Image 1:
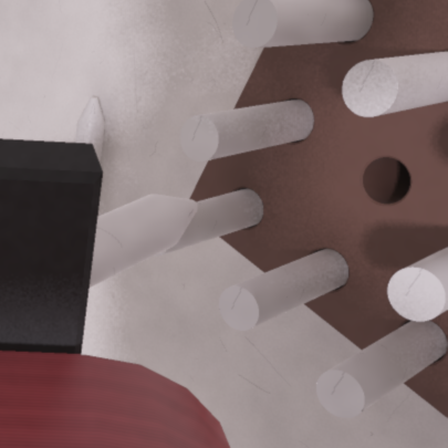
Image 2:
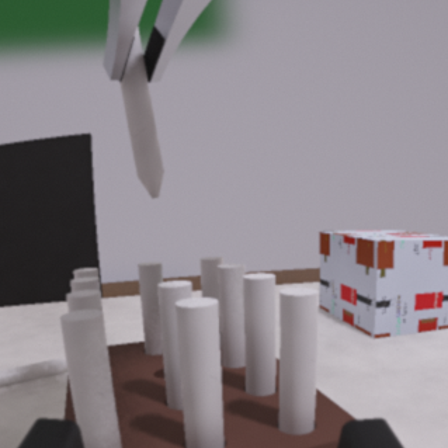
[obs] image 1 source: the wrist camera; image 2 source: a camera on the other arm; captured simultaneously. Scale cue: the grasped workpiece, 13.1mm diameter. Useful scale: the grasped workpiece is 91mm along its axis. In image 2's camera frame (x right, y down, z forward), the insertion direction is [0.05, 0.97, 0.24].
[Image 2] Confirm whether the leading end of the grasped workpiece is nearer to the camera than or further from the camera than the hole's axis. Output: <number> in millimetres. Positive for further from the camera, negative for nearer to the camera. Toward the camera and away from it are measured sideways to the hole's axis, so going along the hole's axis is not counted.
+9.6
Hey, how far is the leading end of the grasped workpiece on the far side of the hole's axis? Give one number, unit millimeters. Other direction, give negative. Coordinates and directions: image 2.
+9.6
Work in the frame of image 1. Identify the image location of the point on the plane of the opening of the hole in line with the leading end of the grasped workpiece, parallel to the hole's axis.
(361, 159)
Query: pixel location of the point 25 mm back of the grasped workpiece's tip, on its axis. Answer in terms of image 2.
(145, 147)
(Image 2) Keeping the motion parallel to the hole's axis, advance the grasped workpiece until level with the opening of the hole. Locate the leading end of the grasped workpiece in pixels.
(167, 365)
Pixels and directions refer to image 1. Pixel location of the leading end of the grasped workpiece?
(192, 206)
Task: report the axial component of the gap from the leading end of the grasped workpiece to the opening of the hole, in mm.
84.4
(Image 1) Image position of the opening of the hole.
(385, 181)
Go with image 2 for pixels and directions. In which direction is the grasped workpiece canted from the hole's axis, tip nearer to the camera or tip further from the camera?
Further
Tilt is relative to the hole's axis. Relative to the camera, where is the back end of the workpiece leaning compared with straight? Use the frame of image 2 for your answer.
Toward the camera
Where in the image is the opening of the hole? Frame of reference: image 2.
(167, 372)
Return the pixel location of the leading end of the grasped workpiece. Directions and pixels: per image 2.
(155, 198)
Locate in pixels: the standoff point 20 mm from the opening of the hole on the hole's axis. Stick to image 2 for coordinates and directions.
(164, 333)
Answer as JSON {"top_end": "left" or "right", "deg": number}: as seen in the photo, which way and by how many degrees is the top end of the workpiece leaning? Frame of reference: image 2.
{"top_end": "left", "deg": 7.8}
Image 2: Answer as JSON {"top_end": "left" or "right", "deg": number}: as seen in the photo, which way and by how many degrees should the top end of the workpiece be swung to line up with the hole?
{"top_end": "right", "deg": 7.8}
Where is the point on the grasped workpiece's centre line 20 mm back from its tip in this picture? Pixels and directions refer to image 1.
(134, 232)
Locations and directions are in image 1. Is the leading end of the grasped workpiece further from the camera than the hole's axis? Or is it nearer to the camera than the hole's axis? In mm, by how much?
5.0 mm further
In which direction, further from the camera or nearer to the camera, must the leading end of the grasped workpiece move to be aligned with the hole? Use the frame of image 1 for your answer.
Nearer
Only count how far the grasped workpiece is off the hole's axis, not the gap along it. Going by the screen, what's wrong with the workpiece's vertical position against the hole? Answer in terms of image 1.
It's high
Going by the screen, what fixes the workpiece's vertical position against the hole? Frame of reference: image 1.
Bring it lower
